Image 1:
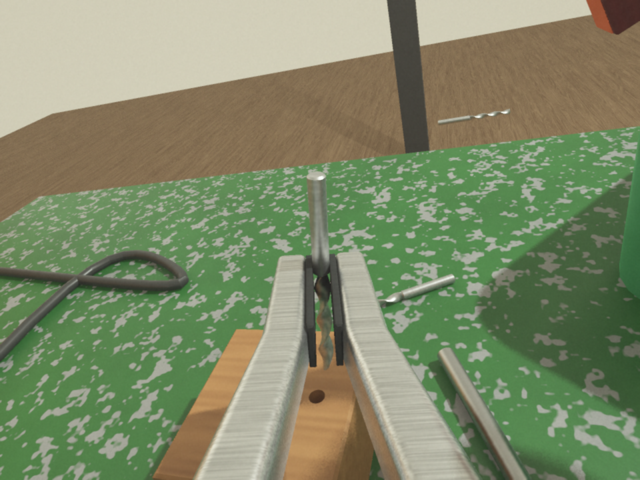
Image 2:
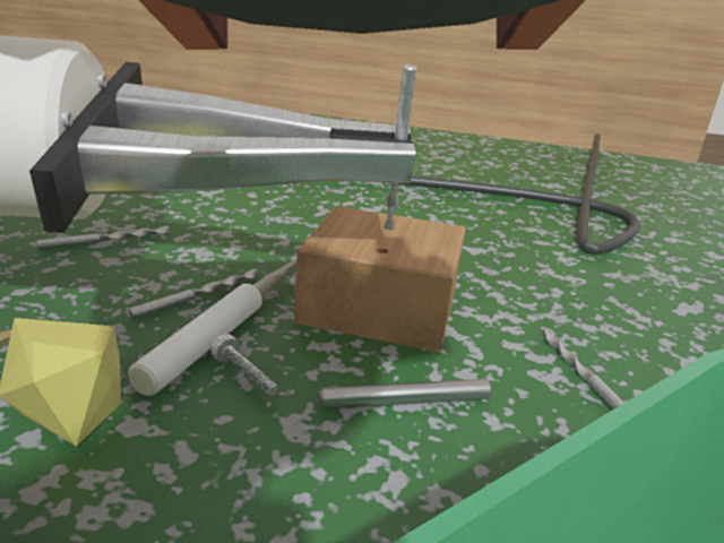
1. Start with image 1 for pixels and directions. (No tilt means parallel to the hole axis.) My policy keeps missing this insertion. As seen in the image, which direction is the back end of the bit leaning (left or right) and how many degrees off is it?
Right, 9 degrees
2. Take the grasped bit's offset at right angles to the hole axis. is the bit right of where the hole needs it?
yes
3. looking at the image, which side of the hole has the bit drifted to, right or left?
right
